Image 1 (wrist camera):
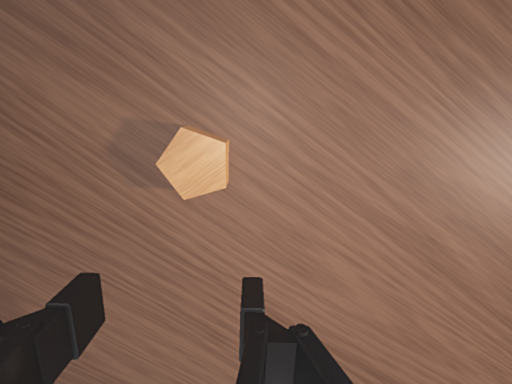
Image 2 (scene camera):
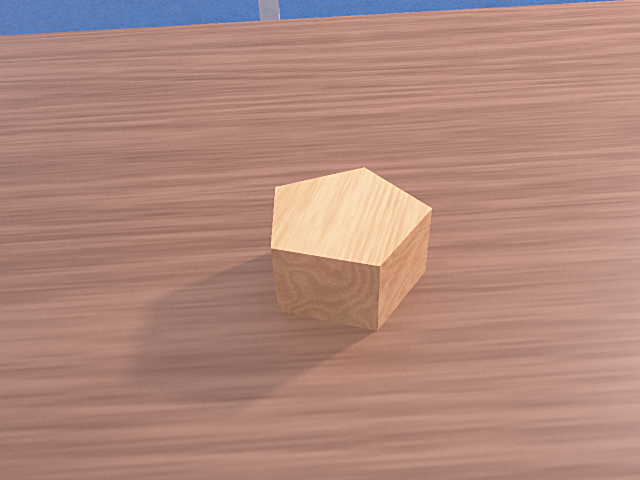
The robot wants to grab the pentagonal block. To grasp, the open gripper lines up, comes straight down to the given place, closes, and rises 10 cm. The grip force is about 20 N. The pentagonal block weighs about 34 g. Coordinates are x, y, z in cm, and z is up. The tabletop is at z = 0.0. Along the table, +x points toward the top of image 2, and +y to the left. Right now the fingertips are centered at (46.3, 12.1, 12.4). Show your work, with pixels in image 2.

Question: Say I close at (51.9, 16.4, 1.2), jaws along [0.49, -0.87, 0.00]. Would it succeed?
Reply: Open fingertips: (243, 238) and (391, 185)
Their height above the table: 1.2 cm
Way in: clear.
The fingers overlap it by 1.6 cm from their tips.
Width at the pads: 4.1 cm
Once gripped, the pads press on it about 20° from head-on.
Weight: about 34 g
Center of mass: (344, 244), 2.0 cm horizontally from the middle of where it's gripped
The pads can hold that.
Answer: Yes
